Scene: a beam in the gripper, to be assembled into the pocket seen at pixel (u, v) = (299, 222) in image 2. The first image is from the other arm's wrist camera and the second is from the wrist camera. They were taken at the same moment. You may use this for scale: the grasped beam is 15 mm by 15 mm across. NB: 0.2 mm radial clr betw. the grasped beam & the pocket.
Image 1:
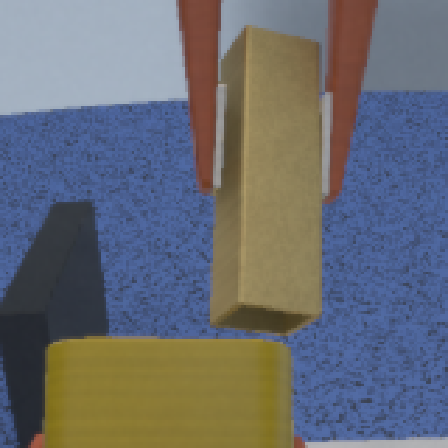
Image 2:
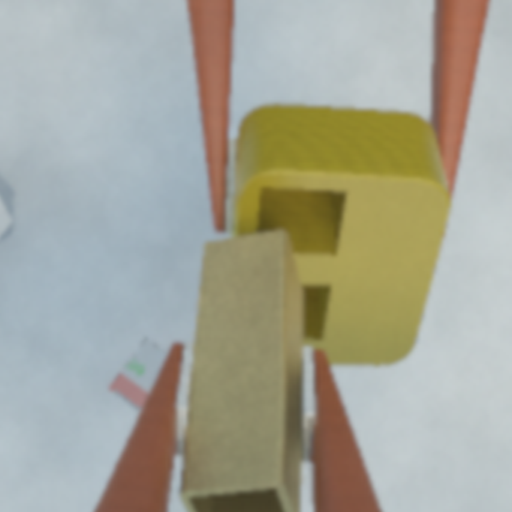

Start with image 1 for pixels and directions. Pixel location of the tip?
(264, 320)
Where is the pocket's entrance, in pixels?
(217, 356)
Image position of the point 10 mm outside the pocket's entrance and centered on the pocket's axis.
(217, 298)
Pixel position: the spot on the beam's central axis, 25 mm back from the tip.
(267, 185)
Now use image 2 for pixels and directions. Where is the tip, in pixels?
(253, 267)
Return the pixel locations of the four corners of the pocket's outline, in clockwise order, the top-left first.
(260, 186), (347, 191), (336, 255), (254, 251)
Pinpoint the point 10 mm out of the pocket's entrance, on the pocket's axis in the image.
(302, 259)
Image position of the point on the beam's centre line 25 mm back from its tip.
(248, 372)
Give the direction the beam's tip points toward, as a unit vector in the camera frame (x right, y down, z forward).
[0.02, -0.74, 0.68]
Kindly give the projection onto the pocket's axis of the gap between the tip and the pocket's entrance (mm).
7.6 mm
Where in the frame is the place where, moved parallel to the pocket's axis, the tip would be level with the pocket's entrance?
(253, 238)
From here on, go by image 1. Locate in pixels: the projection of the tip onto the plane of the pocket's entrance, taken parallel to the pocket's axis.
(265, 364)
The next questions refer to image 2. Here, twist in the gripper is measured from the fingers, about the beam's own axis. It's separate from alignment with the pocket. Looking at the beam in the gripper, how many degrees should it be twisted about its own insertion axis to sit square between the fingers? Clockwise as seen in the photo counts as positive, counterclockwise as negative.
15°
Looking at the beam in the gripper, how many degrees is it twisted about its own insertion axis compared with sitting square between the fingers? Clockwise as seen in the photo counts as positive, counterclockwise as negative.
-15°
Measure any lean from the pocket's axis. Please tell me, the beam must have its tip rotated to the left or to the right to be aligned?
To the left.
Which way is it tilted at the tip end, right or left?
right
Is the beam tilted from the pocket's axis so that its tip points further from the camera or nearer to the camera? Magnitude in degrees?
further, 1 deg
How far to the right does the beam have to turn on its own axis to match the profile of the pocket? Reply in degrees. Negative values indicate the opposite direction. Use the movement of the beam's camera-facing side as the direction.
16
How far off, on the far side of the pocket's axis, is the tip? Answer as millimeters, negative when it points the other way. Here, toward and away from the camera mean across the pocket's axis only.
3.5
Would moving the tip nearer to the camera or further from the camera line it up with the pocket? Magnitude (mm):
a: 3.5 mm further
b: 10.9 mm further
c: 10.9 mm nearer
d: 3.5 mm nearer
d
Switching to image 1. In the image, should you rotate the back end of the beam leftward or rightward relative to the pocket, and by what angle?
Leftward, 3°
